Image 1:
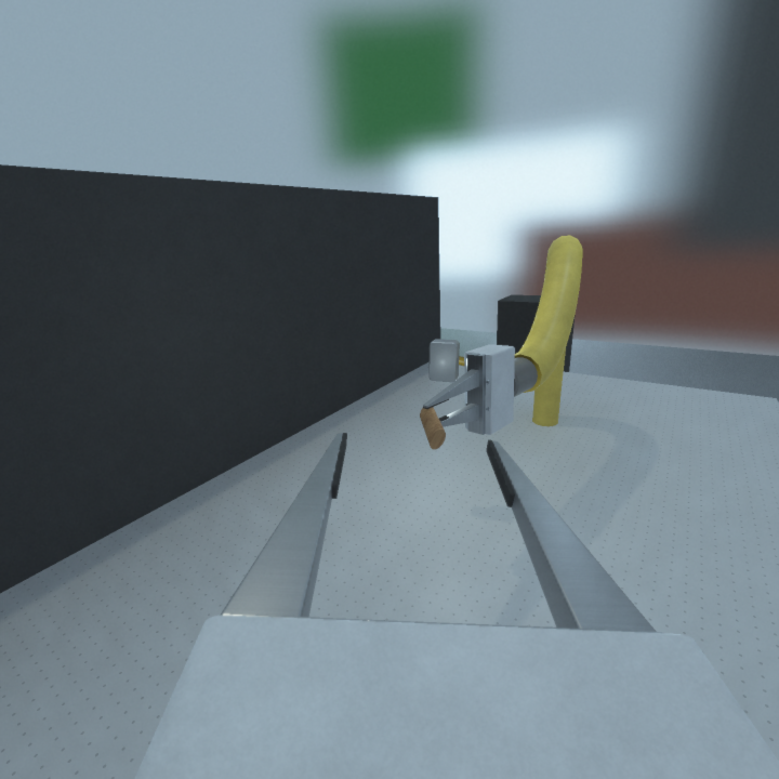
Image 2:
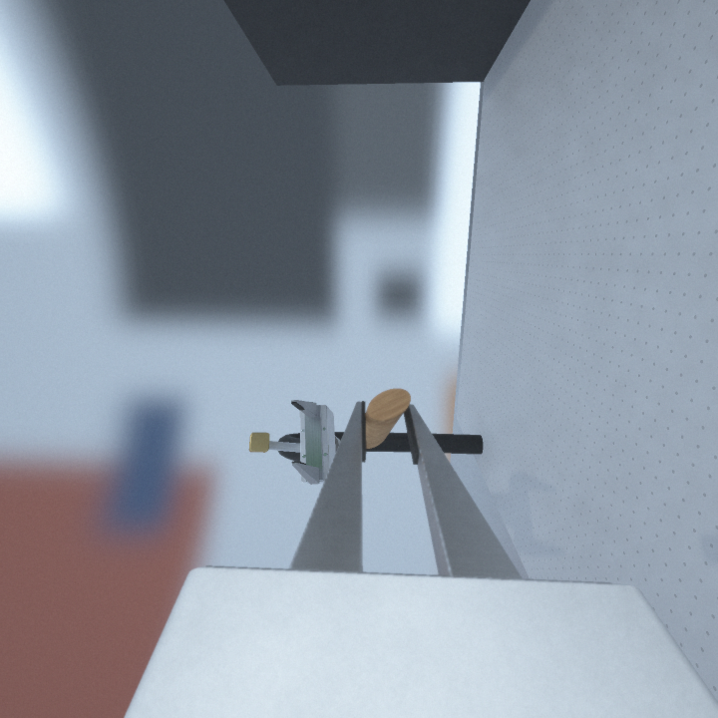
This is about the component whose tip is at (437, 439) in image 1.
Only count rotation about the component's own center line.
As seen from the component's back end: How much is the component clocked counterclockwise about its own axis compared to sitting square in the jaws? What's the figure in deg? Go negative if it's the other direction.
29
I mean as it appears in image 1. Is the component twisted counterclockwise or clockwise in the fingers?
Clockwise
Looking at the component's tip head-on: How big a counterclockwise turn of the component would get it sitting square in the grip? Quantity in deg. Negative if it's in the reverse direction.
29
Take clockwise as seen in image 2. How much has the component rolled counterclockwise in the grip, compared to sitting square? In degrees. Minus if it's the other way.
29
